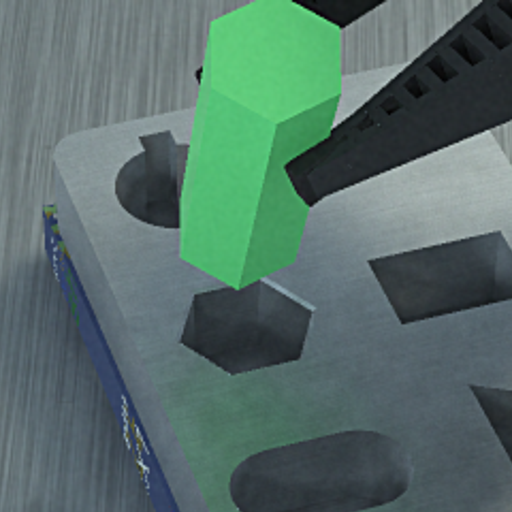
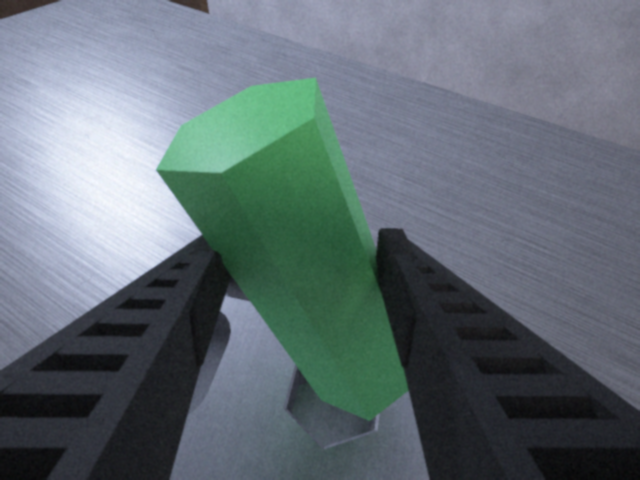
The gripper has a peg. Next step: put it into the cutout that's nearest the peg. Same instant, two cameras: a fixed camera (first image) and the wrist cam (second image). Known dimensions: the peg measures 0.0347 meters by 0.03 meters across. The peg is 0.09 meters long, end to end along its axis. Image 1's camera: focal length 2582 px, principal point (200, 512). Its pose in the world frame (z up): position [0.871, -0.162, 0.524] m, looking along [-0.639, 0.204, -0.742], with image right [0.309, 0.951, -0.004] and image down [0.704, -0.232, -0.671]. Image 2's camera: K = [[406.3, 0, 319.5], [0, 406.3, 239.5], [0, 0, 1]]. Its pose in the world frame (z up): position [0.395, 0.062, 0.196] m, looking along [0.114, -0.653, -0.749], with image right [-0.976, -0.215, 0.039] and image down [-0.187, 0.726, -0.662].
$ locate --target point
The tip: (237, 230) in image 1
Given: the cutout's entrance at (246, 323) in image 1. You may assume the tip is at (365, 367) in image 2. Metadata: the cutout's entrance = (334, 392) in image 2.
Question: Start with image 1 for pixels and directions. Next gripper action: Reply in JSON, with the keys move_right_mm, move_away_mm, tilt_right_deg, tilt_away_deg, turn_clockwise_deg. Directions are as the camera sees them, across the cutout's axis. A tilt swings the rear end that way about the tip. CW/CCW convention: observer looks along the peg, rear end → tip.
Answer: {"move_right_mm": 2.6, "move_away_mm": -7.8, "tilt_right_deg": -6, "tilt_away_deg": 22, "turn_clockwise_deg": 13}

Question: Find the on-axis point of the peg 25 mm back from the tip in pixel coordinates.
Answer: (247, 186)

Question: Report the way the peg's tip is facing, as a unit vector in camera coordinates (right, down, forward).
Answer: [-0.09, 0.34, 0.94]

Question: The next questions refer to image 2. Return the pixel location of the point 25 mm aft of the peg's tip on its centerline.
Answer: (342, 322)

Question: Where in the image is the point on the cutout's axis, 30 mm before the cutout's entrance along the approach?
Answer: (341, 356)

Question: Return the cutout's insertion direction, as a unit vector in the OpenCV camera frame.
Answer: [-0.04, 0.66, 0.75]

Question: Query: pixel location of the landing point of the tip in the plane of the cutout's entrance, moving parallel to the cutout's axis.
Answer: (356, 397)

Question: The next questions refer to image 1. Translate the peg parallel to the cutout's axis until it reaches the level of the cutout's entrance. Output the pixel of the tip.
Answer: (236, 303)
